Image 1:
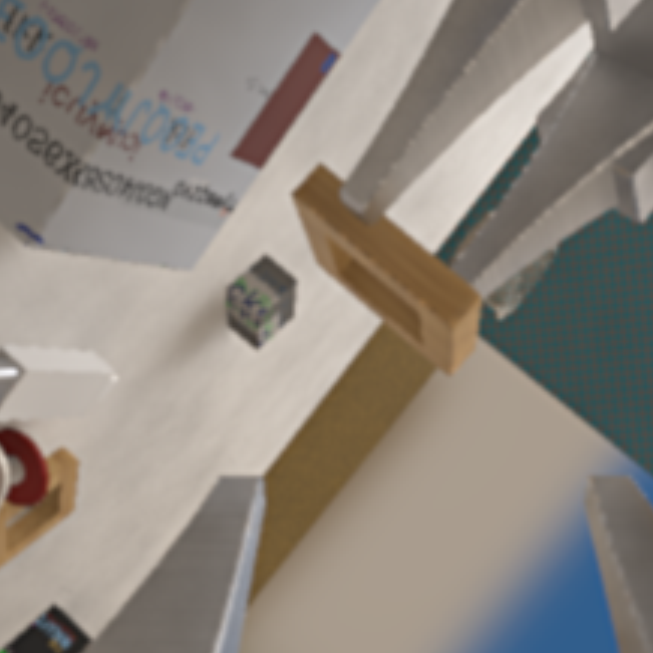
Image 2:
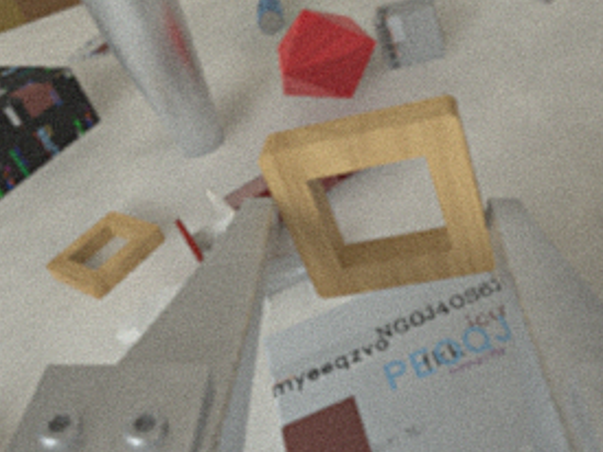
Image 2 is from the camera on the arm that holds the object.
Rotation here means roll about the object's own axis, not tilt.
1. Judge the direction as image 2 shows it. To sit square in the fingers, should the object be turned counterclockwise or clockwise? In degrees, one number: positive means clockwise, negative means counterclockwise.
17
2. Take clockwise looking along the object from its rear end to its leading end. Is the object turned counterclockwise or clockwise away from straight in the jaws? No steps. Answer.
counterclockwise
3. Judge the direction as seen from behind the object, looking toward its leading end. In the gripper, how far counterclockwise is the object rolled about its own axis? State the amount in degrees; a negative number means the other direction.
17
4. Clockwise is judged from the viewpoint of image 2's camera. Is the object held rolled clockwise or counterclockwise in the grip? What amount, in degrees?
17 deg counterclockwise
